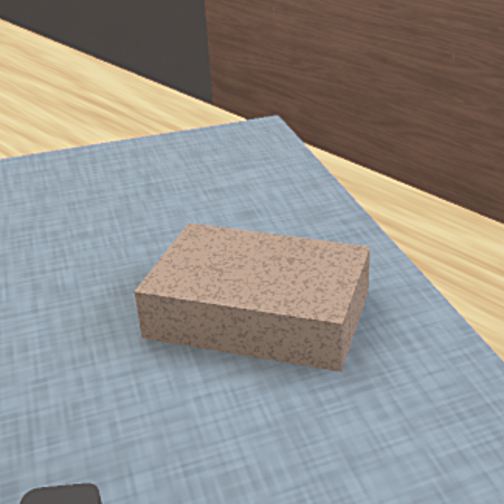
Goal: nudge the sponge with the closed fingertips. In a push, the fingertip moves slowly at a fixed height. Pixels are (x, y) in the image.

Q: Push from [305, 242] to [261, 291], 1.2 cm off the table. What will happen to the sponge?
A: It slides along with almost no turn.
